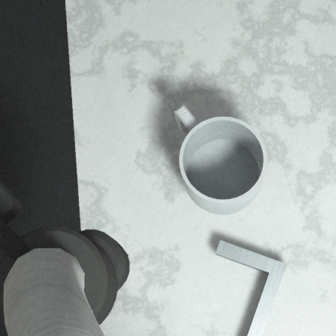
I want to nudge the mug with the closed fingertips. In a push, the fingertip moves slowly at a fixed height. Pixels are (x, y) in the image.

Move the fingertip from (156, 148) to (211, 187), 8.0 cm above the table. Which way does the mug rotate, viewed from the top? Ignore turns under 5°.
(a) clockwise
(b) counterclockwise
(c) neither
b
